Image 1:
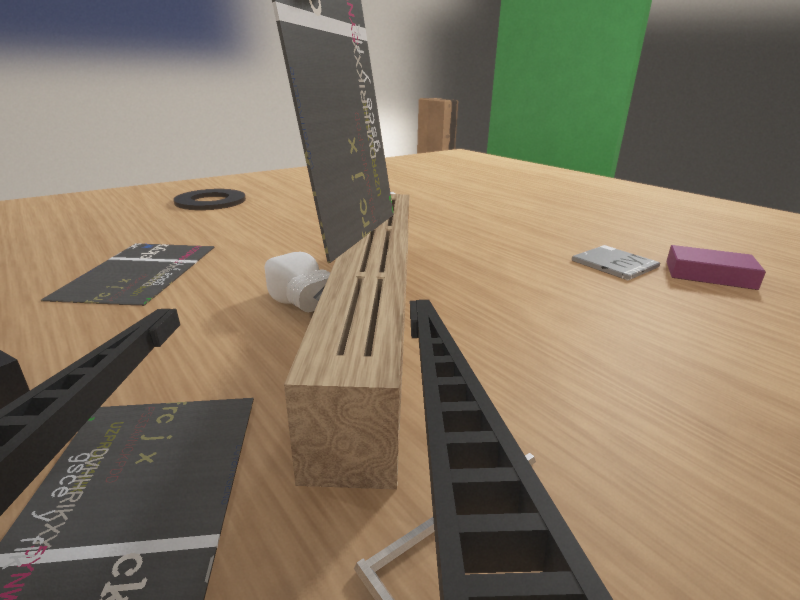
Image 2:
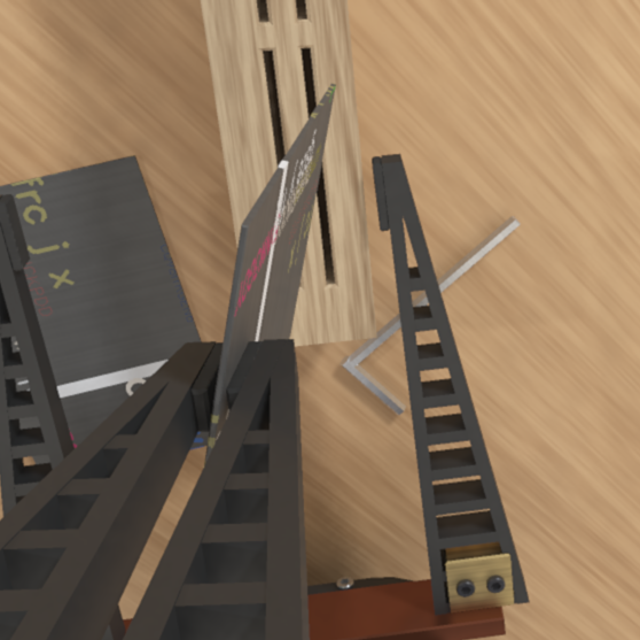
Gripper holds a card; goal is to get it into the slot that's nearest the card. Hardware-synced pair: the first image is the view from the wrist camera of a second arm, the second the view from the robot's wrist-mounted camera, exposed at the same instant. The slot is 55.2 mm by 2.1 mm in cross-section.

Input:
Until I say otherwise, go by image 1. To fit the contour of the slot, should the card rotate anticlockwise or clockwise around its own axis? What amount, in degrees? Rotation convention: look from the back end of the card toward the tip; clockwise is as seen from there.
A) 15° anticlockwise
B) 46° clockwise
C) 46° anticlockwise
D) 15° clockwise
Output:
A
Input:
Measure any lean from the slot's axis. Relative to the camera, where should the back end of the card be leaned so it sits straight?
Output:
Toward the camera
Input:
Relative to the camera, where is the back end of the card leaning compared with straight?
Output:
Away from the camera
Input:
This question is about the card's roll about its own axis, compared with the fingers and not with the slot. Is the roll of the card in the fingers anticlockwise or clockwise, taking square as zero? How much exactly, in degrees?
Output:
Clockwise, 15°
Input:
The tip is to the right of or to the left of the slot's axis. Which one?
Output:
Left
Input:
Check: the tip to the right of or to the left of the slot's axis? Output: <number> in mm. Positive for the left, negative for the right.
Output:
2.6
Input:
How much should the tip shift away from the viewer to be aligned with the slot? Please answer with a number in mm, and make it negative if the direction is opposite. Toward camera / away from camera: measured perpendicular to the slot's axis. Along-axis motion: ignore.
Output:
-0.9
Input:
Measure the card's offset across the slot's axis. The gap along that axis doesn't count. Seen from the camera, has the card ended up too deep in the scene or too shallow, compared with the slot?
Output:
Too deep
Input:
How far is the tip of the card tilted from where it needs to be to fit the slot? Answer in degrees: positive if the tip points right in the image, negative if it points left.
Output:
+9°
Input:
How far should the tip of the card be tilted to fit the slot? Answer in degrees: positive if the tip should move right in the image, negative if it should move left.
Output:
-9°
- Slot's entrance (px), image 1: [374, 310]
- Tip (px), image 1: [365, 235]
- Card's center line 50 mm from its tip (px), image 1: [334, 59]
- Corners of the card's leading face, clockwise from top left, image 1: [329, 261], [390, 216], [392, 215], [332, 261]
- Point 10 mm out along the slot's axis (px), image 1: [374, 283]
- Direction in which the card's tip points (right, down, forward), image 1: [0.15, 0.92, 0.37]
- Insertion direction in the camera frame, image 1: [-0.02, 0.90, 0.44]
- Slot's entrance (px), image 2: [319, 173]
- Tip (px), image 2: [310, 215]
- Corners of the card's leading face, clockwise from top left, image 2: [330, 89], [334, 91], [291, 329], [287, 328]
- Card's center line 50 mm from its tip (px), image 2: [264, 311]
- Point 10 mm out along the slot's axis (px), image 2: [320, 189]
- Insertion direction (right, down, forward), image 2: [-0.17, -0.46, 0.87]
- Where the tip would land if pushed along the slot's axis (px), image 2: [306, 171]
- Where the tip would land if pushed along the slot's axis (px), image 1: [367, 309]
